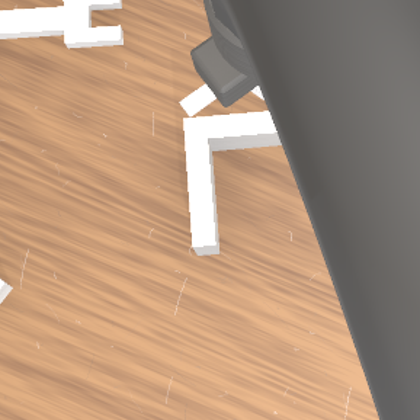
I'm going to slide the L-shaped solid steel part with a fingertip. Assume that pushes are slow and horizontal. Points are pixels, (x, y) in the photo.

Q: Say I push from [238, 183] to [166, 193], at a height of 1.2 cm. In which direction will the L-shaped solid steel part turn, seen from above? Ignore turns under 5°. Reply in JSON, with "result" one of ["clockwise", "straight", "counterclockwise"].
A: {"result": "clockwise"}
